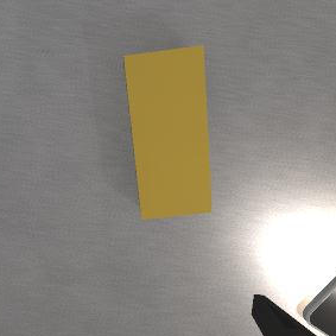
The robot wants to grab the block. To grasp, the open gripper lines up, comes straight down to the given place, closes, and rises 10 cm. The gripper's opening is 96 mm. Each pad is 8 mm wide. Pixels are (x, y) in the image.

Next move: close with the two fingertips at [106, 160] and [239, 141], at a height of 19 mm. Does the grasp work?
Yes.
